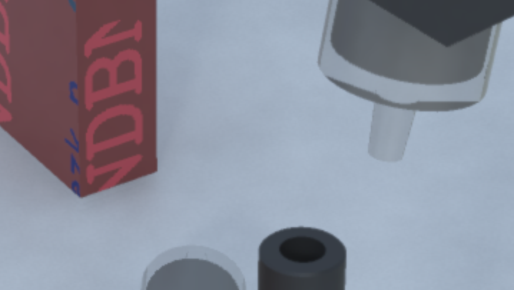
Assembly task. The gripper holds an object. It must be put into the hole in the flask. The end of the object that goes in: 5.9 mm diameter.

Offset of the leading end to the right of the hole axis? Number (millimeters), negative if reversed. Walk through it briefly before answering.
Leading end at (385, 154), hole at (302, 249)
Gap along the axis ≈ 15.6 mm
Pushed straight in, it lands at (380, 248)
Its miss has a component of 77.7 px right
Scale that way ≈ 7.26 px/mm
Offset = 77.7 / 7.26 = 10.7 mm
Final answer: 10.7

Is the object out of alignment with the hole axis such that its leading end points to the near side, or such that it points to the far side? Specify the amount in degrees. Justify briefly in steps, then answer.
If it were straight, the object would be seen about 58° from end-on
It's seen about 65° from end-on
Its rear end leans 65 - 58 = 7° to the far side, so its leading end points to the near side
Final answer: near side, 7°

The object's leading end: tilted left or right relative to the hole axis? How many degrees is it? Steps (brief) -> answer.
Leading end at (385, 154)
10 mm back along its center line: (399, 88)
If it were straight, that would be at (388, 91)
The difference has a component of 10.5 px right
At about 7.56 px/mm, that's 10.5 / 7.56 = 1.4 mm
Its rear end leans asin(1.4 / 10) = 8° that way, so its leading end points left
Final answer: left, 8°
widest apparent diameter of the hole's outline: 47 px
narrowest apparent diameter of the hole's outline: 26 px
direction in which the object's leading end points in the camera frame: [-0.12, 0.89, 0.45]
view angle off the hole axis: 56°
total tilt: 11°
